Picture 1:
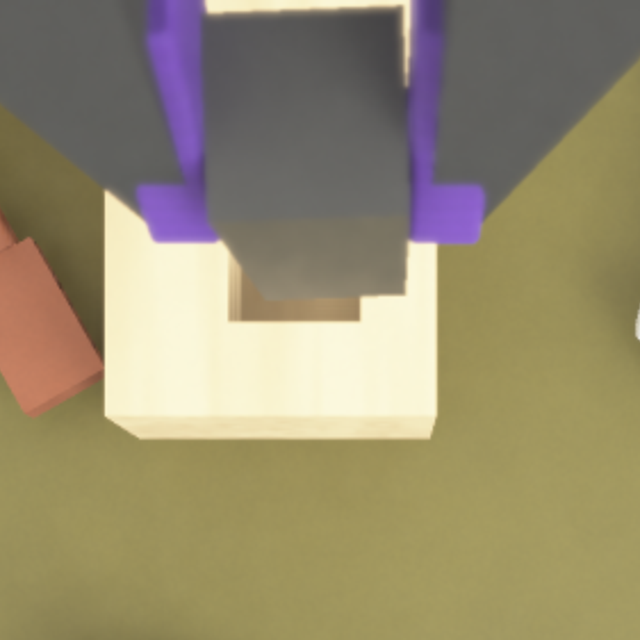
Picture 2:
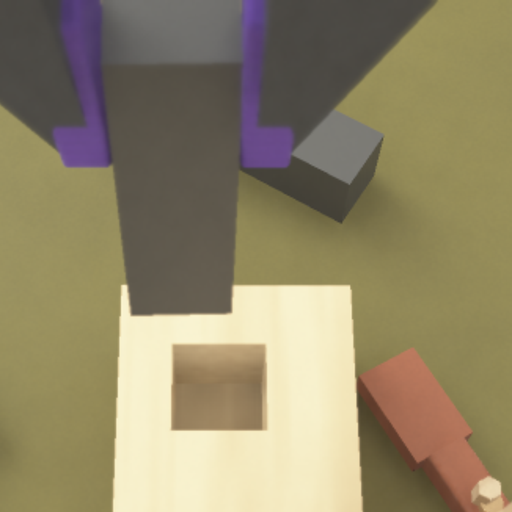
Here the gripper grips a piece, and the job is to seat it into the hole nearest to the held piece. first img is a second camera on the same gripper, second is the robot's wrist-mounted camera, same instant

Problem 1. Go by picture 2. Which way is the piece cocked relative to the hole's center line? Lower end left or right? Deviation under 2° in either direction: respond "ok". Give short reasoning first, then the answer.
Lower end at (180, 273)
30 mm back along its center line: (175, 126)
If it were straight, that would be at (172, 143)
The difference has a component of 2.8 px right
At about 8.63 px/mm, that's 2.8 / 8.63 = 0.3 mm
Its top leans asin(0.3 / 30) = 1° that way, so its lower end points left
=> ok

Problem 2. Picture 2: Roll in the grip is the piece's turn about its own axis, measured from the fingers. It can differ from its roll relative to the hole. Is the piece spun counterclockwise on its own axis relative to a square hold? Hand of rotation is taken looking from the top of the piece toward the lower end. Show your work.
Across its lower end, its midline runs from (130, 274) to (230, 272)
Square in the fingers, that would run from (130, 272) to (230, 273)
So it's rolled about 2° counterclockwise
=> yes

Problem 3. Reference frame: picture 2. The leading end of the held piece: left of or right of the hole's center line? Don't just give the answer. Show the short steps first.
Lower end at (180, 273), hole at (219, 386)
Gap along the axis ≈ 31.1 mm
Pushed straight in, it lands at (185, 364)
Its miss has a component of 33.3 px left
Scale that way ≈ 5.89 px/mm
Offset = 33.3 / 5.89 = 5.7 mm
=> left

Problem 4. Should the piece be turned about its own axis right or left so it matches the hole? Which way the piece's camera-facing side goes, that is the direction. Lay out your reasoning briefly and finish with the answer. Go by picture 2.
Across its lower end, its midline runs from (130, 274) to (230, 272)
Matched to the hole, that would run from (130, 272) to (230, 273)
So it's rolled about 2° right
=> left

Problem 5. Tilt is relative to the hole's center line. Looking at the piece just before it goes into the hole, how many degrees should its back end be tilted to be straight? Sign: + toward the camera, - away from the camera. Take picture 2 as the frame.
+5°

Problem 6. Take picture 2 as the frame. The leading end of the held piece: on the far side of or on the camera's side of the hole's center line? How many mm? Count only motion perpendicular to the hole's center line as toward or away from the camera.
4.3 mm to the far side

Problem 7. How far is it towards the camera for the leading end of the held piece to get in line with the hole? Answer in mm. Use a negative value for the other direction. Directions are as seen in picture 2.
4.3
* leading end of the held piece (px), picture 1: (333, 226)
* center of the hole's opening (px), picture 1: (294, 255)
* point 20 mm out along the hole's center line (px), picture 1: (283, 213)
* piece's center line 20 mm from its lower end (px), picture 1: (323, 188)
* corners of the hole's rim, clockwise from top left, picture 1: (228, 188), (361, 188), (361, 322), (228, 322)
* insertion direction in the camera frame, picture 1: [0.01, -0.01, 1.00]
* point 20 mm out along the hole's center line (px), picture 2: (220, 333)
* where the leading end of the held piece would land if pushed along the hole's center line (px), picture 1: (342, 289)
